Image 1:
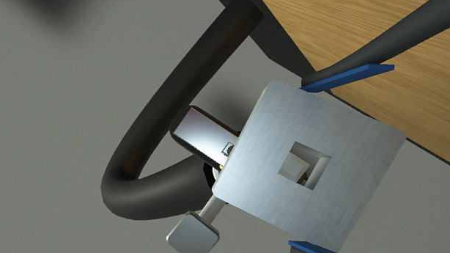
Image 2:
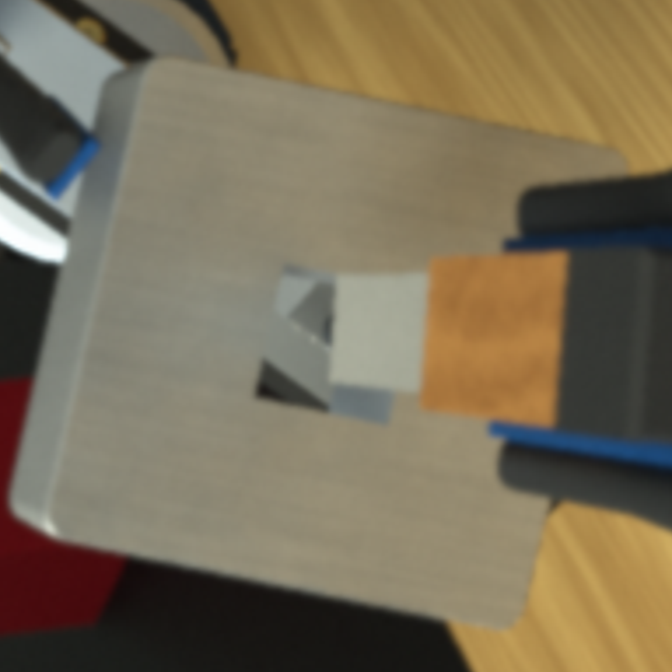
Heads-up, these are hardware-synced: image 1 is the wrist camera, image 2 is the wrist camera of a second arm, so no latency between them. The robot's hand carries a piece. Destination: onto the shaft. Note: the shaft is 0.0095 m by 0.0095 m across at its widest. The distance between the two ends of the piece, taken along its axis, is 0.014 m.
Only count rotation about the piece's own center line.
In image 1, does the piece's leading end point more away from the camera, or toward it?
Away

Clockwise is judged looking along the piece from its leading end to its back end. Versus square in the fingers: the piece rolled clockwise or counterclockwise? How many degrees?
24 deg counterclockwise

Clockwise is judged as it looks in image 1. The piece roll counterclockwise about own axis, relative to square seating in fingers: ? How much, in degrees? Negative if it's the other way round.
-24
